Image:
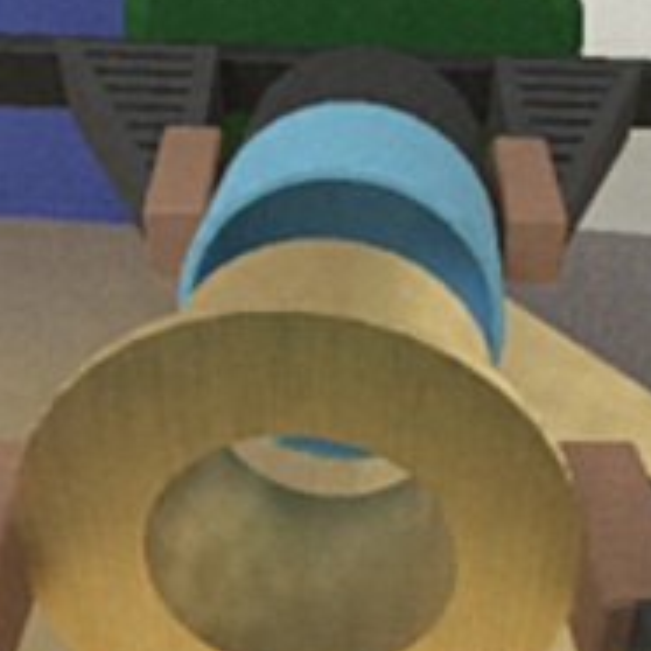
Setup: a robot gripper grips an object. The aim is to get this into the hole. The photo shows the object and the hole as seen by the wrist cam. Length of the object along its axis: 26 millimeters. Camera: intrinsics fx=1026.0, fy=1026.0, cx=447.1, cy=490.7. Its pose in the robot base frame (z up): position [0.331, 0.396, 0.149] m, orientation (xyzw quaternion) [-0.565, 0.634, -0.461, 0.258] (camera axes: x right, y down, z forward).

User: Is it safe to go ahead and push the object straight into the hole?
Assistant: Yes. It's lined up and straight, so push it straight in.

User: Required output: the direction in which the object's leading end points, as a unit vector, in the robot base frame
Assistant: [0.97, -0.19, 0.16]

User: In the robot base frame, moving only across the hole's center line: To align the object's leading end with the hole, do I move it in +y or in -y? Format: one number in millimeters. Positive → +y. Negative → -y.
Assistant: 0

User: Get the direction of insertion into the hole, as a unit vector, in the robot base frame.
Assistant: [0.97, -0.19, 0.16]

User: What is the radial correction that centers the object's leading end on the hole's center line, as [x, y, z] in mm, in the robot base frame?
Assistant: [0.0, -0.2, -0.1]

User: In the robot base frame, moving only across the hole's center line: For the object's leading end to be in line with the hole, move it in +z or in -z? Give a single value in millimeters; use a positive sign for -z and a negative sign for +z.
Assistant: 0
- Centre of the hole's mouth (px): (342, 327)
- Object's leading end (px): (330, 396)
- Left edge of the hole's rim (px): (189, 301)
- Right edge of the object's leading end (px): (491, 422)
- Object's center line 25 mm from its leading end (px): (303, 558)
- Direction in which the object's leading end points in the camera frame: [-0.01, -0.59, 0.81]
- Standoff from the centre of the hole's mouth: 15 mm
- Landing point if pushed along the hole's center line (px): (341, 326)
